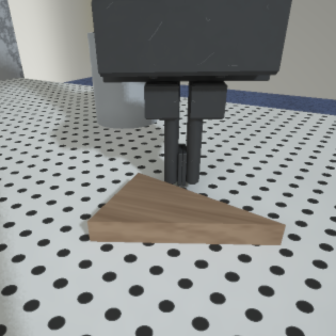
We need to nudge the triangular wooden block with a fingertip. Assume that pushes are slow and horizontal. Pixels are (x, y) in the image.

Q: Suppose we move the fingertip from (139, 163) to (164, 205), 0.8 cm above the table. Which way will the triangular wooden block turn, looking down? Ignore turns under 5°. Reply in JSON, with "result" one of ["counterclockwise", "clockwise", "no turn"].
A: {"result": "counterclockwise"}
